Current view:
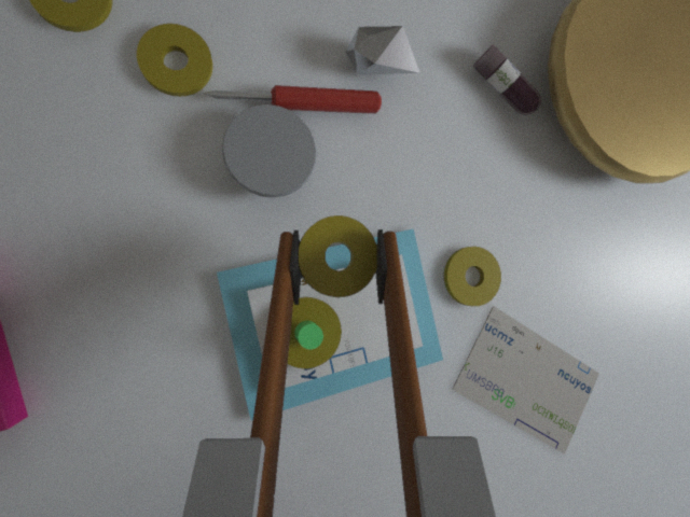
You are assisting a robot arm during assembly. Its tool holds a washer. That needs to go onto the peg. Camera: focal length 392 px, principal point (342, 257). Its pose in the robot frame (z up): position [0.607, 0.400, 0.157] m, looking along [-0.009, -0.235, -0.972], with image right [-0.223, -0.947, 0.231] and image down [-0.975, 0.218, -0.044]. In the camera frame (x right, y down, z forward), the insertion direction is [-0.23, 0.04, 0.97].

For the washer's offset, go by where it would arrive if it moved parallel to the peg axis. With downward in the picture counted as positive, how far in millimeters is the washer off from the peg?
-35.9 mm
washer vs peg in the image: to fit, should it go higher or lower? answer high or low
low
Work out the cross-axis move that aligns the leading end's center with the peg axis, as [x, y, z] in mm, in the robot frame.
[-32.9, 16.9, 0.0]
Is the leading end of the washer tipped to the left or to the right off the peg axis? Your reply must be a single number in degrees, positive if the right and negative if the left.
0
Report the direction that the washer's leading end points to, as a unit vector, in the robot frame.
[0.00, 0.00, -1.00]
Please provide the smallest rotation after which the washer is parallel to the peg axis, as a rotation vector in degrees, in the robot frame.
[0, 0, 0]
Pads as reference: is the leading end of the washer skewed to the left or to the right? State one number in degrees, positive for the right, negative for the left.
-13
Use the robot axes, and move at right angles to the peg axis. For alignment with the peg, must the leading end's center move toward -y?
no
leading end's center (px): (337, 256)
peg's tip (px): (310, 336)
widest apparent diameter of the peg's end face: 26 px
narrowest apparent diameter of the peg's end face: 24 px
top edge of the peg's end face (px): (310, 324)
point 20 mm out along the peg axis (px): (318, 344)
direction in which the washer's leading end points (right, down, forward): [-0.23, 0.04, 0.97]
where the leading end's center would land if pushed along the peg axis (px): (330, 258)
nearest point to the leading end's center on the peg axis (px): (316, 341)
